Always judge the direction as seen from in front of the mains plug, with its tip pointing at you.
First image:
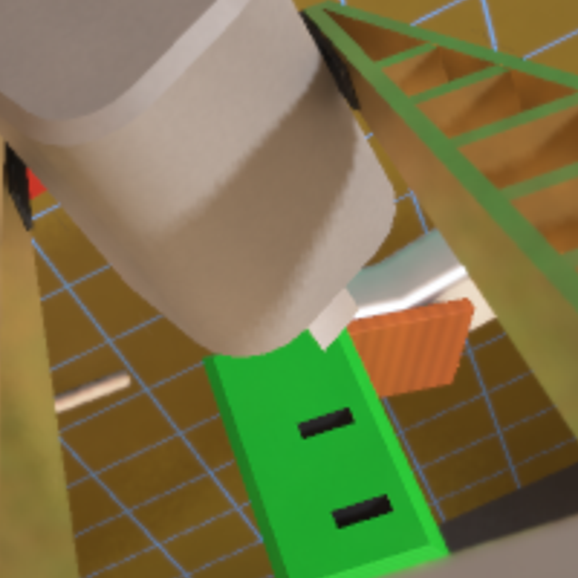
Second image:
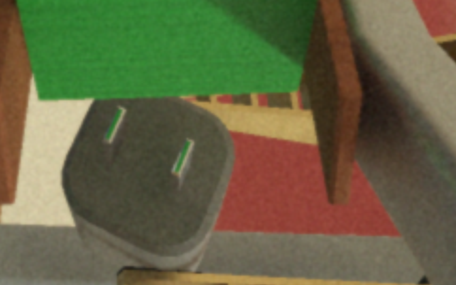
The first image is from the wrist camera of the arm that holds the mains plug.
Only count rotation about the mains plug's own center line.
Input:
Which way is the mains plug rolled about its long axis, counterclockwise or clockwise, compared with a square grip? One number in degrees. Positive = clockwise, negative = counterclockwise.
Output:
27

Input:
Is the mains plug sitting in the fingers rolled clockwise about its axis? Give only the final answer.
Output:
Yes
